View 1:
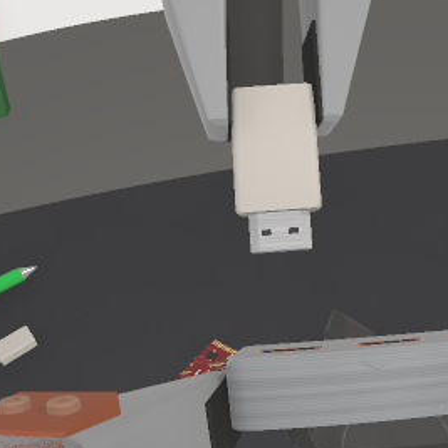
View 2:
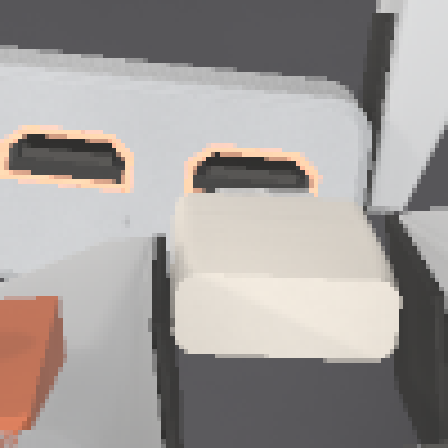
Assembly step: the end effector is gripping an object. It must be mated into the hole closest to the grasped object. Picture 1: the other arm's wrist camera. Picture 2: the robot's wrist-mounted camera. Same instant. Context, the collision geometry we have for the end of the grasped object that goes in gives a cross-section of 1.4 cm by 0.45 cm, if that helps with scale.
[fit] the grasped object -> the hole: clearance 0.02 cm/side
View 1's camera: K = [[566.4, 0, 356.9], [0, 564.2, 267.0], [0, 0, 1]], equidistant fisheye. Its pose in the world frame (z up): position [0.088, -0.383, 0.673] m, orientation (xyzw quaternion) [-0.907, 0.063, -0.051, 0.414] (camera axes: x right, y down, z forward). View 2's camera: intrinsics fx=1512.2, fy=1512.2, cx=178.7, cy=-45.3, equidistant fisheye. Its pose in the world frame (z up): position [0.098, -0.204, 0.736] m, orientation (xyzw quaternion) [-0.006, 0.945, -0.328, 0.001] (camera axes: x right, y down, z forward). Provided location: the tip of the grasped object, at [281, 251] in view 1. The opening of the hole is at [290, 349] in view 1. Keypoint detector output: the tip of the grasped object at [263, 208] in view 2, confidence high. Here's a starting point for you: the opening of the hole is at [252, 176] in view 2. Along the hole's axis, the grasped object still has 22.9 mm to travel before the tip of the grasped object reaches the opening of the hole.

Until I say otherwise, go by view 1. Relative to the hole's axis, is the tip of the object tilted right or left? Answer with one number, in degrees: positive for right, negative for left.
0

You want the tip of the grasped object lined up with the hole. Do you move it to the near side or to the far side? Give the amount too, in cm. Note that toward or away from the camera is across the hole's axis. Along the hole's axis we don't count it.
0.15 cm to the far side

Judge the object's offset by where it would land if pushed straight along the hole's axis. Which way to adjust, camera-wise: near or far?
Far.

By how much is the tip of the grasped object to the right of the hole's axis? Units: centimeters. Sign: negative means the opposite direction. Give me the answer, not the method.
-0.02

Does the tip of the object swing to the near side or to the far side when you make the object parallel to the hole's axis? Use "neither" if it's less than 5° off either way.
neither

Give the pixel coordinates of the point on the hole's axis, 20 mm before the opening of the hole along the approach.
[283, 263]

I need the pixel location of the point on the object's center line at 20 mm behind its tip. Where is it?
[276, 165]

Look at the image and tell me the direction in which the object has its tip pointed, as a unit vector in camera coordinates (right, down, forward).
[0.08, 1.00, -0.02]

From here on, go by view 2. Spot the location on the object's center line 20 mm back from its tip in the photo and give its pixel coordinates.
[274, 258]

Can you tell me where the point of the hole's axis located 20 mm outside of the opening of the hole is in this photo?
[260, 215]

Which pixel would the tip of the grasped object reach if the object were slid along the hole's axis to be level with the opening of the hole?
[254, 164]

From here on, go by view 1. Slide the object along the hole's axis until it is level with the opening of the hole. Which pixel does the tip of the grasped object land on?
[289, 350]
